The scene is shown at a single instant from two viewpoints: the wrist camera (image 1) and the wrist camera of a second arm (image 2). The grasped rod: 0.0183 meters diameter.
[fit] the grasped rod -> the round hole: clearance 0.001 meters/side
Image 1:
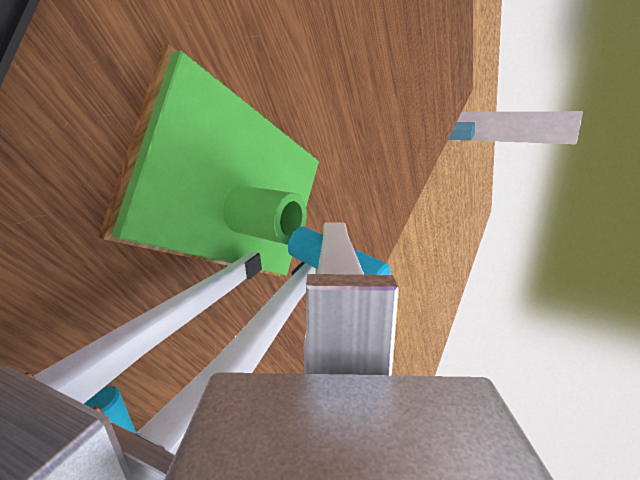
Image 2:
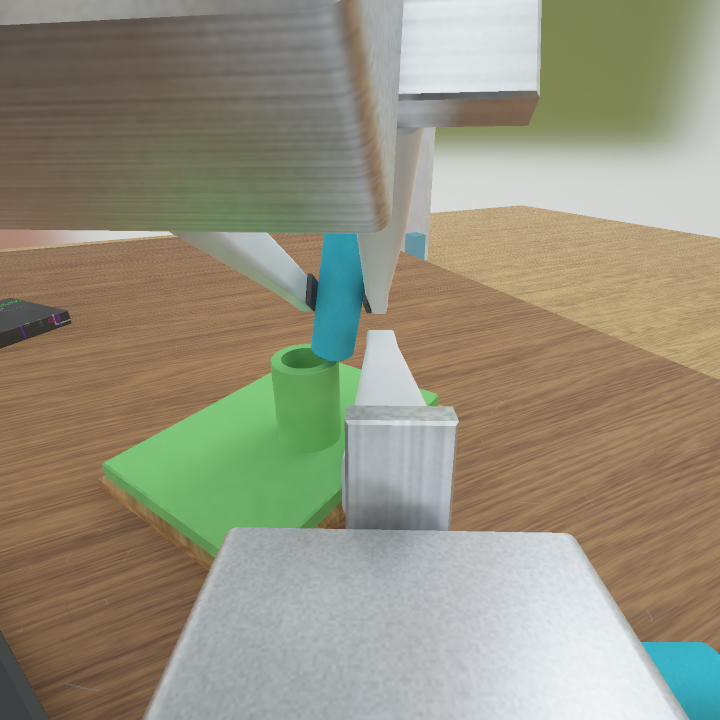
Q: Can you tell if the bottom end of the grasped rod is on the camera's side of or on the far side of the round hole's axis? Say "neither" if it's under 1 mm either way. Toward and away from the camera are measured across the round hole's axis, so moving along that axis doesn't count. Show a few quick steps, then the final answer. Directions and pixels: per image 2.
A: Image 2: tip at [332, 351], round hole at [304, 357]
Image 1: tip at [296, 240], round hole at [291, 219]
Let g be the gap along the axis, d the offset away from image 2's camera, and s the offset to the right in image 2
s ≈ 11.8 mm
In image 2 it looks 1.8 mm out along the axis: 0.9 g + 0.44 d - 0.01 s = 1.8
In image 1 it looks 11.6 mm across the axis (down is positive): -0.54 d + 0.84 s = 11.6
Solving: g = 3.7 mm, d = -3.1 mm
=> camera's side
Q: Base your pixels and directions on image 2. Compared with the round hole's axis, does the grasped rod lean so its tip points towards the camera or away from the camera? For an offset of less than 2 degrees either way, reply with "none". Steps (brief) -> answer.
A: If it were straight, the grasped rod would be seen about 65° from end-on
It's seen about 60° from end-on
Its back end leans 65 - 60 = 5° towards the camera, so its tip points away from the camera
=> away
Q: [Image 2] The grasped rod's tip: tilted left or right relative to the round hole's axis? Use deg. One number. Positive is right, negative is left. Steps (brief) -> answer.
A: Tip at [332, 351]
30 mm back along its center line: [341, 286]
If it were straight, that would be at [329, 283]
The difference has a component of 11.7 px right
At about 2.55 px/mm, that's 11.7 / 2.55 = 4.6 mm
Its back end leans asin(4.6 / 30) = 9° that way, so its tip points left
=> -9
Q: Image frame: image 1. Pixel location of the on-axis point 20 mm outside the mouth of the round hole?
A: [321, 224]
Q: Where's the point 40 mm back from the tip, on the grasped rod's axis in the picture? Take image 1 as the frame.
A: [355, 268]
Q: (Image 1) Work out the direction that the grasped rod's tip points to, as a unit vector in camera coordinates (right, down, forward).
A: [-0.78, -0.36, 0.51]
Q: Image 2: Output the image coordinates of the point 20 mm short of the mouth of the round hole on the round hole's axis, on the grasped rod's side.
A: [301, 314]
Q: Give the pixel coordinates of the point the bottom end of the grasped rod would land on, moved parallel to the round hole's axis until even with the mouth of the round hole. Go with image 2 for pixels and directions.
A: [332, 359]
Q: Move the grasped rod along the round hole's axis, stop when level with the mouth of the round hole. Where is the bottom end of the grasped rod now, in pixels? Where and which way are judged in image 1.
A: [291, 239]
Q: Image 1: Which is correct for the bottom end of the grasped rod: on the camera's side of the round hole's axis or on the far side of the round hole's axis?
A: far side
